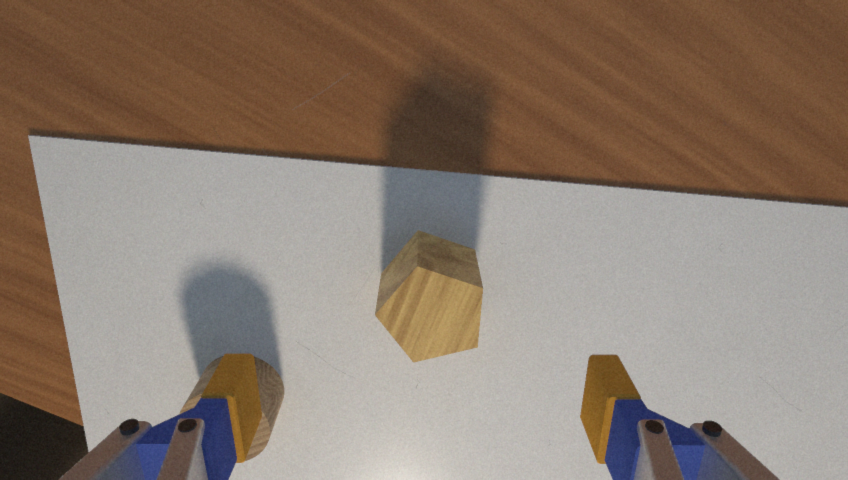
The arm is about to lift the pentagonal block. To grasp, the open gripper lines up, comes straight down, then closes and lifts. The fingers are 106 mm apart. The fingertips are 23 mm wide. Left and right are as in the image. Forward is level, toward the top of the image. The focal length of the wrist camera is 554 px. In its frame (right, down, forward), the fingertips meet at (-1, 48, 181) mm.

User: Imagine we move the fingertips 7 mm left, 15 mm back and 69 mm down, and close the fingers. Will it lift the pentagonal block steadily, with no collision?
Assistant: Yes.
